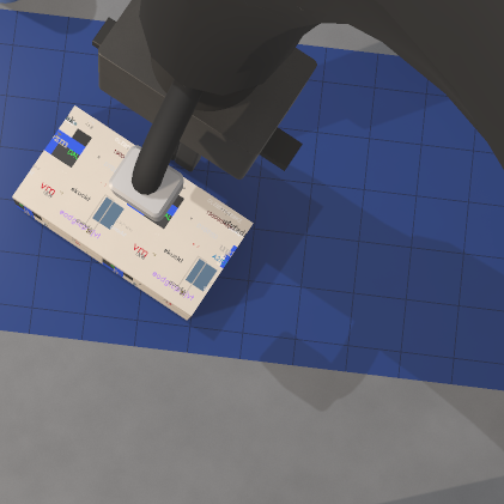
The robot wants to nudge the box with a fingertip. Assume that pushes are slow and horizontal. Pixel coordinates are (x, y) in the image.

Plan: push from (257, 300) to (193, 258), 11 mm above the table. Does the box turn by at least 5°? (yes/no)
no
